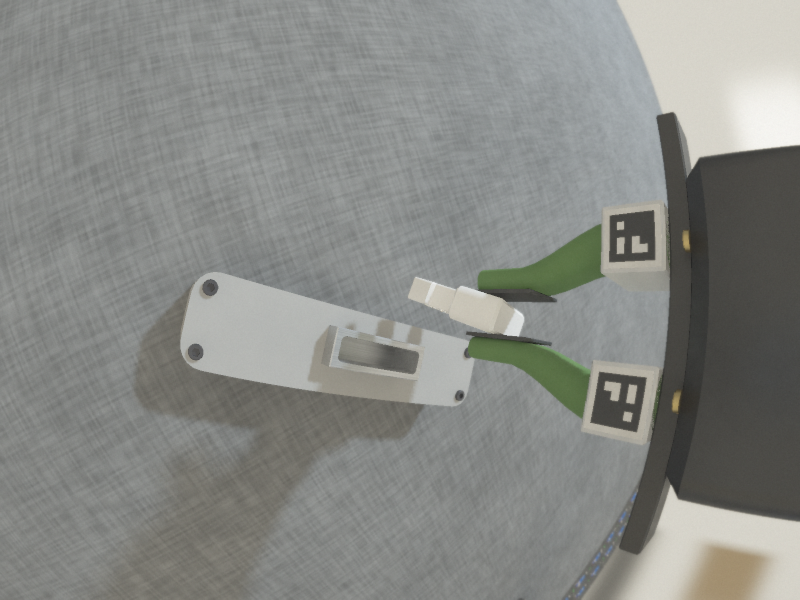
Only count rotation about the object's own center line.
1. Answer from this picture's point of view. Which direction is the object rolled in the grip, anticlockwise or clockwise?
Clockwise

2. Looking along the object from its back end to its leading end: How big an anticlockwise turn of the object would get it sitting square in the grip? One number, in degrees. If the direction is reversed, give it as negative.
2

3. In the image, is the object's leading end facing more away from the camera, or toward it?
Away

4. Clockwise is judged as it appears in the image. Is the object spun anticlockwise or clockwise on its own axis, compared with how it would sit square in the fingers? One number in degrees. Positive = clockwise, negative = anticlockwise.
2
